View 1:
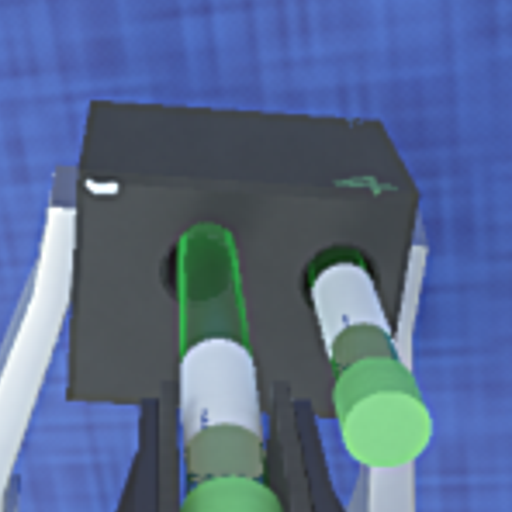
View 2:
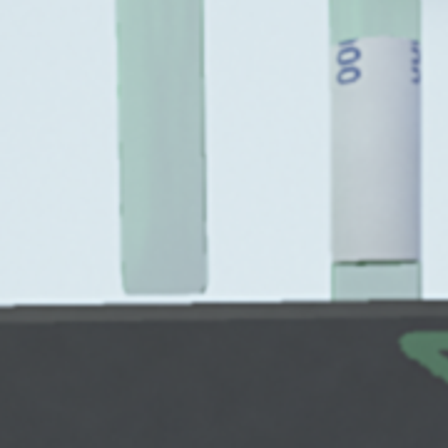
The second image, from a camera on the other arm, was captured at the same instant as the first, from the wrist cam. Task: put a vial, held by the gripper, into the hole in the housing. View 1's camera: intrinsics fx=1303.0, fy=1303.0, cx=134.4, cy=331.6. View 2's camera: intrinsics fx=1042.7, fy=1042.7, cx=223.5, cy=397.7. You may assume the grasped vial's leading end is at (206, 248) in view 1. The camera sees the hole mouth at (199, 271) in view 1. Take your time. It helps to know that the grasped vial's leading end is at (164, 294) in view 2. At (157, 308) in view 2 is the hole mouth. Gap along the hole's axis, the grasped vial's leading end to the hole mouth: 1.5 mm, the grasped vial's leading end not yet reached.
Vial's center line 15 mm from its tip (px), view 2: (162, 152)
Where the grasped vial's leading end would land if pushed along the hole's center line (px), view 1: (206, 244)
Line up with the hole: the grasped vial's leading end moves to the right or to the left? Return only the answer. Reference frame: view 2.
Left
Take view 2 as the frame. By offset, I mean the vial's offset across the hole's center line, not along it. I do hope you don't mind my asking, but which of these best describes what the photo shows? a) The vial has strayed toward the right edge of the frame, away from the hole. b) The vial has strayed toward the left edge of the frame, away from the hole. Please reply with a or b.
a
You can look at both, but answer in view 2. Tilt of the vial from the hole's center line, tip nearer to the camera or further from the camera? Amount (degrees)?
0 degrees
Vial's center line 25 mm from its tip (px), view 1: (212, 313)
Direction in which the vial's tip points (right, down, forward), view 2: [0.01, 1.00, 0.07]
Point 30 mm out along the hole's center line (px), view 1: (205, 354)
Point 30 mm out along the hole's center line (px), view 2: (152, 9)
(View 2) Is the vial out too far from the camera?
Yes
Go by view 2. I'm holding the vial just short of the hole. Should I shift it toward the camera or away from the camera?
I should shift it toward the camera.
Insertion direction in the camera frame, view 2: [0.01, 1.00, 0.07]
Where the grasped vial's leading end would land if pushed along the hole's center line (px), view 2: (165, 309)
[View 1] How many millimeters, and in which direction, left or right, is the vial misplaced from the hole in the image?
1.3 mm, right
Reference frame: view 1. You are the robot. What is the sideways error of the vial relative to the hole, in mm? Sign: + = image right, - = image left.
+1.3 mm
